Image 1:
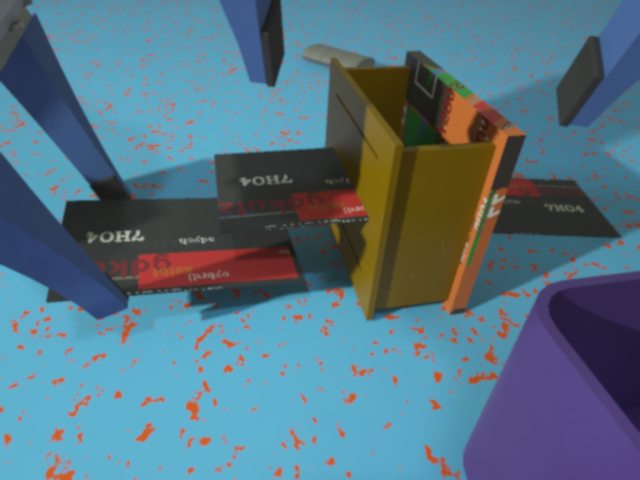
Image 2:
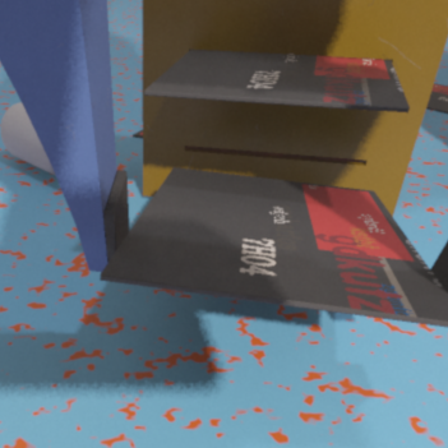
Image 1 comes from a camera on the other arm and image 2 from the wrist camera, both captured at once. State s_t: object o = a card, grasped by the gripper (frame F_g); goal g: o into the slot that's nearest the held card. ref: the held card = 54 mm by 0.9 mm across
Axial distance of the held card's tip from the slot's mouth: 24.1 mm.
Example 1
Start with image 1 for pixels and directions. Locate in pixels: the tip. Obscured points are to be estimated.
(289, 234)
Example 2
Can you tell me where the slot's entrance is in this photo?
(343, 228)
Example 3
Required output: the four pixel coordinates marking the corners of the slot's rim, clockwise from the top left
(329, 193), (361, 267), (360, 270), (329, 196)
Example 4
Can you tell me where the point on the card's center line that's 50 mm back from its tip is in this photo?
(163, 240)
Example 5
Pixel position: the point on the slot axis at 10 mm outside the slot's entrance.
(321, 230)
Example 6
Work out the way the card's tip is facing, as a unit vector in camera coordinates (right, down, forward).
[0.95, -0.04, 0.32]
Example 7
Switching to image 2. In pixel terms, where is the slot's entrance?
(273, 155)
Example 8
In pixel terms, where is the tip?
(271, 180)
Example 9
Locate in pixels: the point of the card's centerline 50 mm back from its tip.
(275, 232)
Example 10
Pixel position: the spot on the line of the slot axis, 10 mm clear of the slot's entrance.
(270, 165)
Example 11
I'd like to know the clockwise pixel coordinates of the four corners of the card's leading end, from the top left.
(178, 167), (368, 190), (367, 193), (178, 171)
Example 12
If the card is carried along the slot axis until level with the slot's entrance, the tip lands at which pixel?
(278, 154)
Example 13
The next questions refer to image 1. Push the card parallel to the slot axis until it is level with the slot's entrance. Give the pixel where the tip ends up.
(344, 229)
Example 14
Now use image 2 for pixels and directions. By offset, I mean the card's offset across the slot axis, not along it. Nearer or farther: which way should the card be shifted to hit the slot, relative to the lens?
Farther
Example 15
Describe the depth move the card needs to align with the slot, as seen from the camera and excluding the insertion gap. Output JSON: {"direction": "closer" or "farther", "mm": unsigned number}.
{"direction": "farther", "mm": 1}
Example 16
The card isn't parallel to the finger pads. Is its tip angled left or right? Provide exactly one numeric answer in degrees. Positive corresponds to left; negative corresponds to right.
0.0
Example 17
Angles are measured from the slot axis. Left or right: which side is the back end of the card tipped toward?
Right
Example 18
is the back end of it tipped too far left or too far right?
right
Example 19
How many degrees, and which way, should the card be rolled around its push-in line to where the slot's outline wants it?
2.6° counterclockwise.
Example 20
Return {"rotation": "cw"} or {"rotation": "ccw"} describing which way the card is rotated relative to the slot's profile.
{"rotation": "cw"}
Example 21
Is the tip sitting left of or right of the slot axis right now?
Right
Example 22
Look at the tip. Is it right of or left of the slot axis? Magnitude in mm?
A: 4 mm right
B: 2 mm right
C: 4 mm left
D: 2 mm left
B
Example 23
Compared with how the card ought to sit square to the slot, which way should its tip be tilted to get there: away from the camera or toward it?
Toward it
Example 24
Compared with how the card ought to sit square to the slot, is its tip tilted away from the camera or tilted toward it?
Away from the camera
